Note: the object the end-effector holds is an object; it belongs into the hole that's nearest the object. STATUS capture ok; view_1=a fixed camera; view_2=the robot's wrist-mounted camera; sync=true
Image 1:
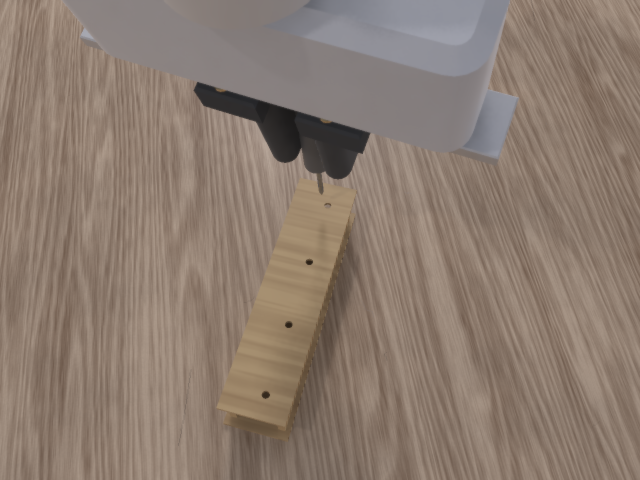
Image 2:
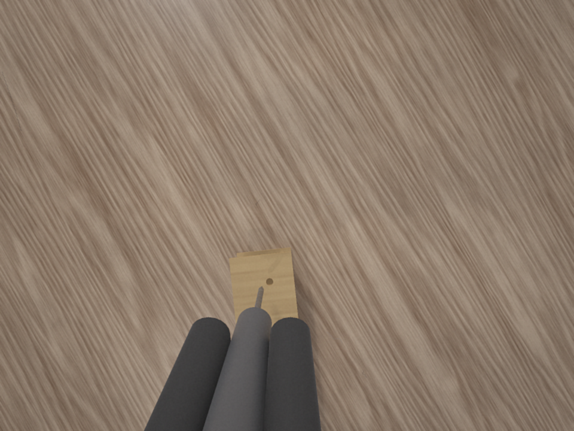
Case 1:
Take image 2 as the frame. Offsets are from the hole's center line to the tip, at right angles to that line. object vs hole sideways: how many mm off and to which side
3 mm, left
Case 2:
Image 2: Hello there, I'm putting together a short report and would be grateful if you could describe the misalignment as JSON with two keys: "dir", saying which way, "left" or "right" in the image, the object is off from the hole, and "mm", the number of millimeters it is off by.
{"dir": "left", "mm": 3}
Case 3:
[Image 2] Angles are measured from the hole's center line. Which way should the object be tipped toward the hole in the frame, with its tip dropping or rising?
dropping
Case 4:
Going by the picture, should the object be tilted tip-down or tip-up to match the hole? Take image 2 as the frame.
tip-down
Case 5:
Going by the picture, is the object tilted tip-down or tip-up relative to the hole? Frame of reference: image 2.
tip-up
